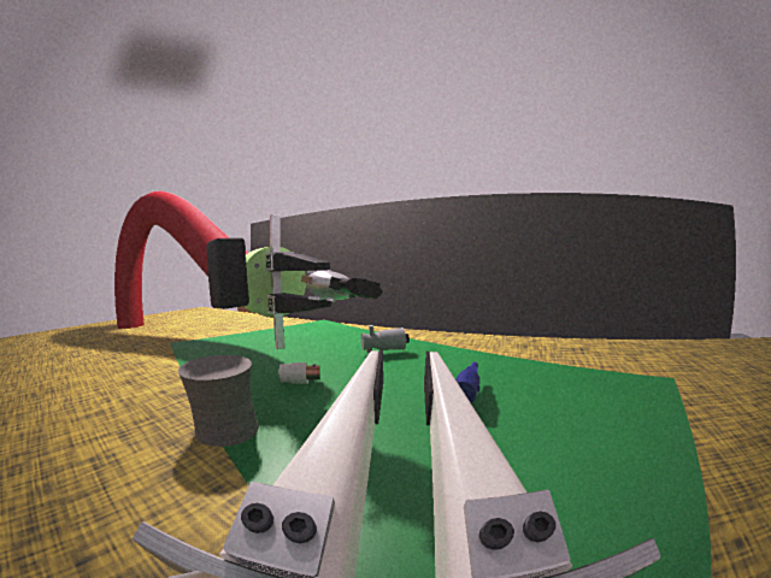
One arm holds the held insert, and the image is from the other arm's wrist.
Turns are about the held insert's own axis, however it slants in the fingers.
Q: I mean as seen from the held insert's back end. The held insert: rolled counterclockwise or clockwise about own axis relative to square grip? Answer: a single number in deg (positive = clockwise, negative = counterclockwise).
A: -16
